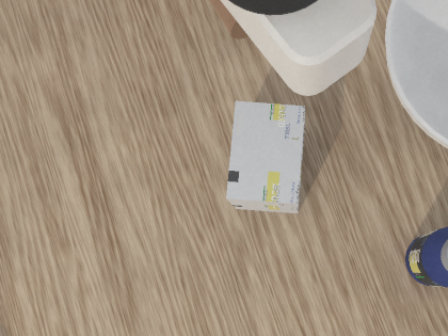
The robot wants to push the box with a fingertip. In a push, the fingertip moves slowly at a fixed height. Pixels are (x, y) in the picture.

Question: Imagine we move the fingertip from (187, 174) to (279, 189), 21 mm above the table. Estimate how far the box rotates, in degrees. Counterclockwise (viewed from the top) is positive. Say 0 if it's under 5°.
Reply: 53
